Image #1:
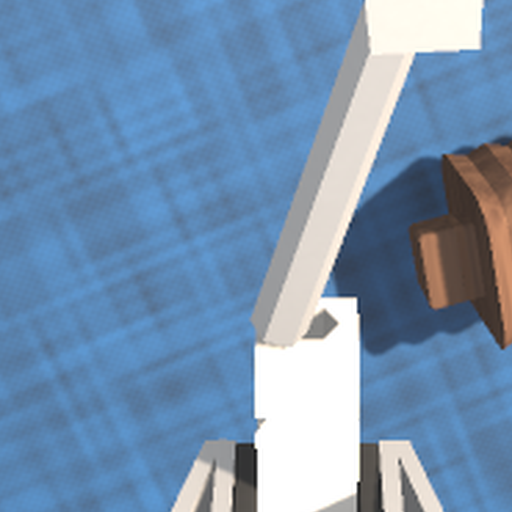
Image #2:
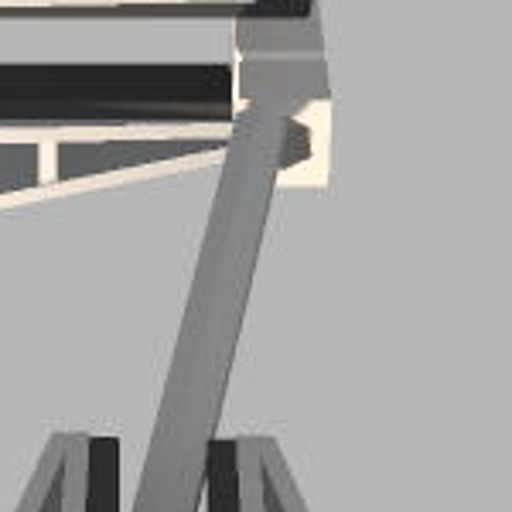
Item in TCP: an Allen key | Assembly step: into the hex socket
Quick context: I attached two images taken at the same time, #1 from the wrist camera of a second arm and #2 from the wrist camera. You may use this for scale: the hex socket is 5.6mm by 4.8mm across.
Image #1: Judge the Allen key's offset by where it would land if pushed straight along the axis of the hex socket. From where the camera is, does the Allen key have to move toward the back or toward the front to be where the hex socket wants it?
back
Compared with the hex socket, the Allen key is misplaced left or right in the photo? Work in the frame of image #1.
Left
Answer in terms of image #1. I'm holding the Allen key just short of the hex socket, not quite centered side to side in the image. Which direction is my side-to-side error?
Leftward.
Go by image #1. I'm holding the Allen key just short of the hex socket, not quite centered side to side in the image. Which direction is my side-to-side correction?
Rightward.
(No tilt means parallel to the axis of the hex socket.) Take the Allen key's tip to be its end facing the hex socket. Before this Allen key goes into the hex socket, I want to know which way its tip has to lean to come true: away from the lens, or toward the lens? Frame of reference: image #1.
Toward the lens
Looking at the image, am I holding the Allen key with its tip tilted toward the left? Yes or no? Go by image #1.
Yes
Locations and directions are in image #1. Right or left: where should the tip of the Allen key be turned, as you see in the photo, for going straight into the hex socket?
right
